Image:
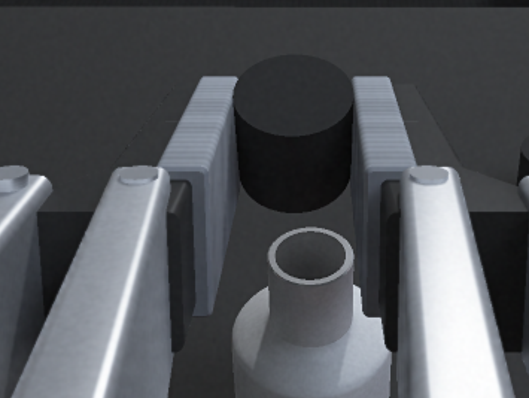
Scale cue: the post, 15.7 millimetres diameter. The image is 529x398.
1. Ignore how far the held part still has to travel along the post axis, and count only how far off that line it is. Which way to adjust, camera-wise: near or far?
Near.
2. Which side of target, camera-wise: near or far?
Far.
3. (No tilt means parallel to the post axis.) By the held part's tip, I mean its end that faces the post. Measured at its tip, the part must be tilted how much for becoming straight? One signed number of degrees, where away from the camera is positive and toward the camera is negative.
-11°
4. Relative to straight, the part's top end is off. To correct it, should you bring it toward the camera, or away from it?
away
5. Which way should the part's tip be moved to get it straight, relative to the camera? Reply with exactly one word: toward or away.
toward
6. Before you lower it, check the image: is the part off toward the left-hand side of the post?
Yes
